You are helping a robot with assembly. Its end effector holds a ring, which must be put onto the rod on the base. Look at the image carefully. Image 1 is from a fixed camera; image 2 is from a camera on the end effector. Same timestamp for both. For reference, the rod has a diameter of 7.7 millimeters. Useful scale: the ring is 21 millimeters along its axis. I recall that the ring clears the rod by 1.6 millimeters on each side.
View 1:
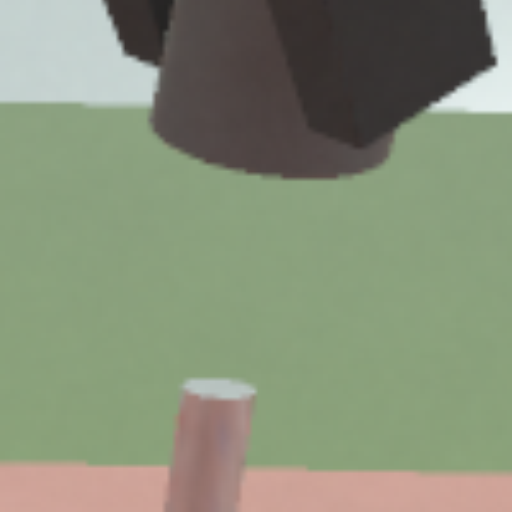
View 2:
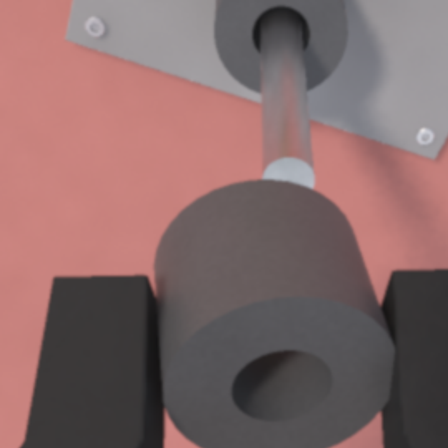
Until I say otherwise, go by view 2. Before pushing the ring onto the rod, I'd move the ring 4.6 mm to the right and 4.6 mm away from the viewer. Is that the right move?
Not yet. Swing the ring's rear end 7° to the left, pivoting on its leading end. Then make that move, and guide it straight on.
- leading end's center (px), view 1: [268, 137]
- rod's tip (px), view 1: [219, 388]
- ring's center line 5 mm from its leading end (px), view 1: [279, 91]
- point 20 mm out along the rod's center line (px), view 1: [247, 202]
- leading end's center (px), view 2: [256, 265]
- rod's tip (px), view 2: [288, 180]
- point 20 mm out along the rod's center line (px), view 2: [292, 265]
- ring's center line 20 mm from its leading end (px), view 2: [281, 382]
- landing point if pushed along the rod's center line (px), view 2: [256, 153]
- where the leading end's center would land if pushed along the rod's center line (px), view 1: [232, 373]
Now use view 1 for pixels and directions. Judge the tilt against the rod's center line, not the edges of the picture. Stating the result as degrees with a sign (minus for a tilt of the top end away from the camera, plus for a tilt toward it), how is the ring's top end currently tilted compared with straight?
+6°
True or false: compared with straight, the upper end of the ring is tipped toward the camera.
True
